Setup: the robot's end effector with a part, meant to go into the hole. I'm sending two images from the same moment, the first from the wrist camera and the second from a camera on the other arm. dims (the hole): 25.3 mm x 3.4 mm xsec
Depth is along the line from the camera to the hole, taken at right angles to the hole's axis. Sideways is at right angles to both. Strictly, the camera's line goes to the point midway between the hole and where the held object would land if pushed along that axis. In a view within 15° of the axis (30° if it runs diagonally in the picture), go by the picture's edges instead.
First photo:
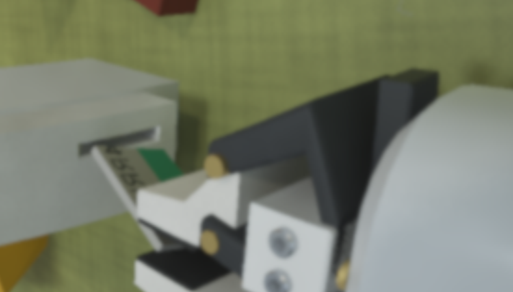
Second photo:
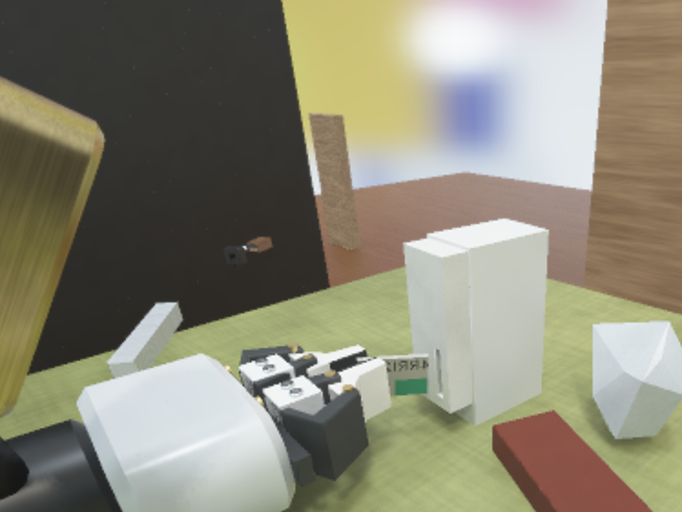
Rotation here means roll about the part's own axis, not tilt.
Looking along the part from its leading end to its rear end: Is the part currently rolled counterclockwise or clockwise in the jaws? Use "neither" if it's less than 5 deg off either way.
Counterclockwise
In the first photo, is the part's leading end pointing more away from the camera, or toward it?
Away
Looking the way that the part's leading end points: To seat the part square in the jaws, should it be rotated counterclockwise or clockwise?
Counterclockwise
